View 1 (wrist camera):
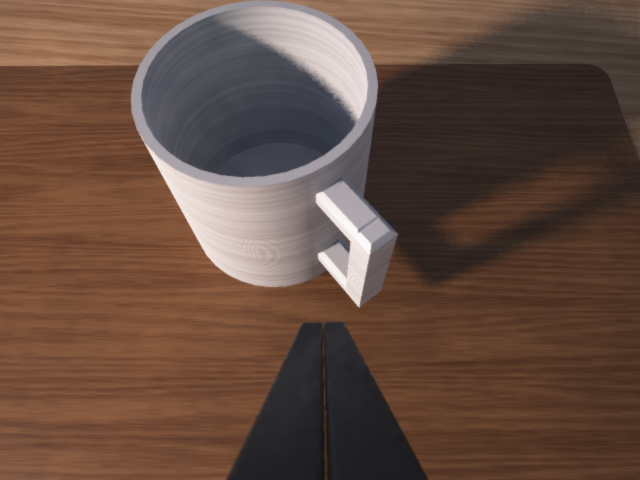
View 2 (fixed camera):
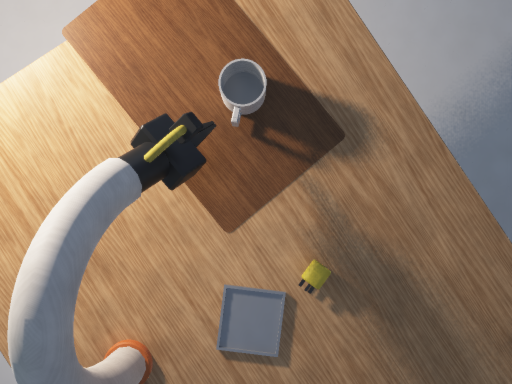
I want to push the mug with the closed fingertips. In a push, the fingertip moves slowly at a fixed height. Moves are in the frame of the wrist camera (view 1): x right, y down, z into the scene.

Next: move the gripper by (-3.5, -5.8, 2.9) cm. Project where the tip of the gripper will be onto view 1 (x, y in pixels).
(217, 143)

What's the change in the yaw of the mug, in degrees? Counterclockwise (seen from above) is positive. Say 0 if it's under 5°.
-20

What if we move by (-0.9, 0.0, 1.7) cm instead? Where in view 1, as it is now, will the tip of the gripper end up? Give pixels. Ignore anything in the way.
(294, 318)

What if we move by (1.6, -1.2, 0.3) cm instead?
(380, 286)

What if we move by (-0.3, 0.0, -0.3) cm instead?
(312, 332)

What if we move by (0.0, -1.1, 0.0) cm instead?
(323, 289)
